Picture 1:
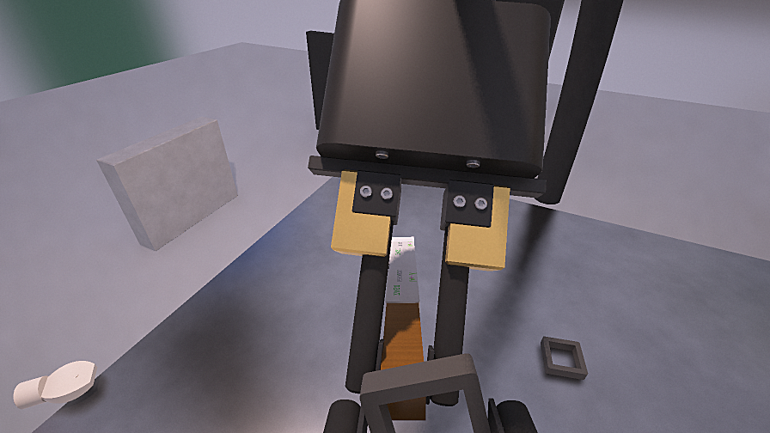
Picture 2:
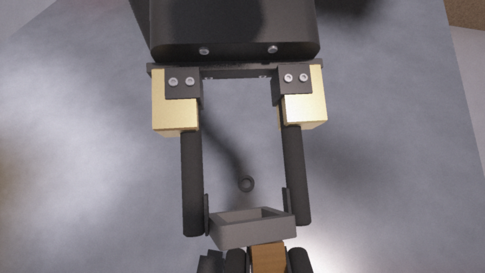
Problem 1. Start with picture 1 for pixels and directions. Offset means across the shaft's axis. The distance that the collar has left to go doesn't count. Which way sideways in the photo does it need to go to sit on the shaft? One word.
left

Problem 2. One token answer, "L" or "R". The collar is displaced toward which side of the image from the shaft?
R

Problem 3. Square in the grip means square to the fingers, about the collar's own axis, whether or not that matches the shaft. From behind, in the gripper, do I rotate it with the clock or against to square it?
with

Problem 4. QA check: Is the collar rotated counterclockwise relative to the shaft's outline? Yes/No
Yes

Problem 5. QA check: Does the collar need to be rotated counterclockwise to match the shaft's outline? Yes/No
No

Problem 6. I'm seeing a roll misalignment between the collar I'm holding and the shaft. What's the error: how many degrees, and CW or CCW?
13° CCW
